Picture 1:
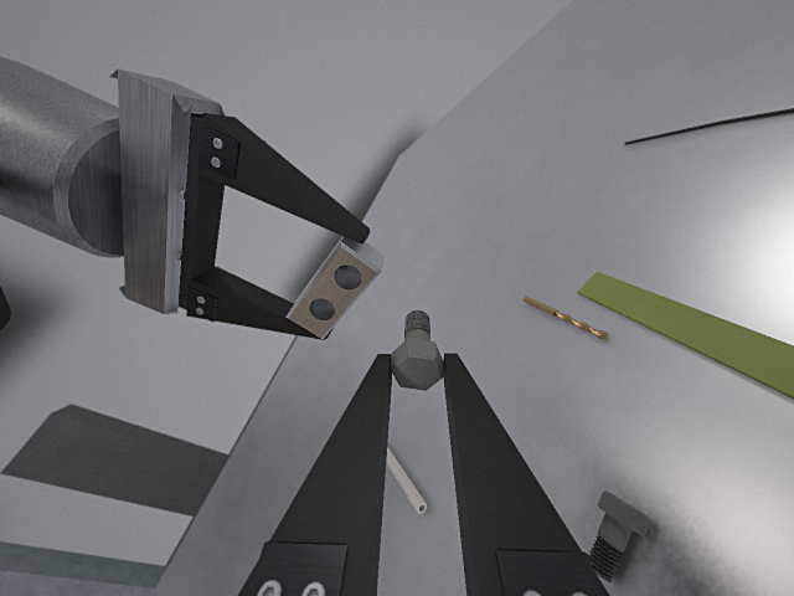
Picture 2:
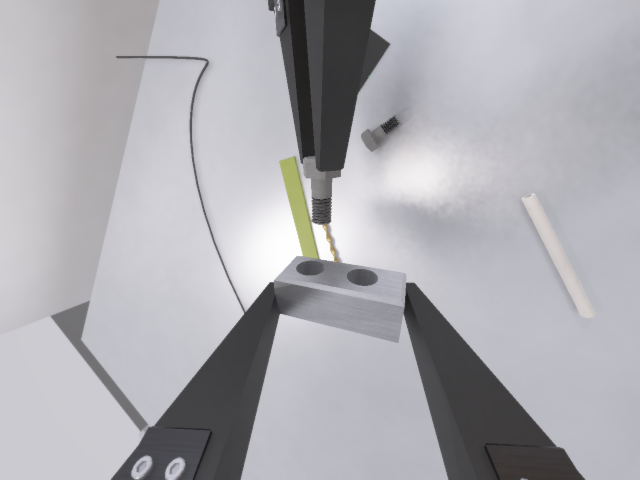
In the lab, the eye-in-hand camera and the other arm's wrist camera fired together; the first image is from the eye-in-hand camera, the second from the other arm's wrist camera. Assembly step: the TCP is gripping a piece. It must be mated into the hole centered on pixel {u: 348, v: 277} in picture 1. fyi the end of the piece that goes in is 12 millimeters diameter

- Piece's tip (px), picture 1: (417, 319)
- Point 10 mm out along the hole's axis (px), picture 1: (343, 287)
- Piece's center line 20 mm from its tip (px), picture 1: (417, 346)
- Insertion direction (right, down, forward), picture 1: [0.05, -0.51, 0.86]
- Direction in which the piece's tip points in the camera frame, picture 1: [0.06, -0.52, 0.85]
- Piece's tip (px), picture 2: (321, 221)
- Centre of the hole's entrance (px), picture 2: (310, 267)
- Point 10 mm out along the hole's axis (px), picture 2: (309, 248)
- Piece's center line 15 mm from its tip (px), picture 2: (321, 196)
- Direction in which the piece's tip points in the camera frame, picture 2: [0.00, 0.91, 0.42]
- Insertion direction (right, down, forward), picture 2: [0.01, 0.91, 0.41]
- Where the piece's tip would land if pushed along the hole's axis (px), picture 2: (321, 235)
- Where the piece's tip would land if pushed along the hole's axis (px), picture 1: (417, 309)
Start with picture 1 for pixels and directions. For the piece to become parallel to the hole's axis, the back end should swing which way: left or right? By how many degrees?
0.5° right
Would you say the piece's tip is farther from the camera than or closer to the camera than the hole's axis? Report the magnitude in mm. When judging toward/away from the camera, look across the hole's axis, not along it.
11.2 mm farther
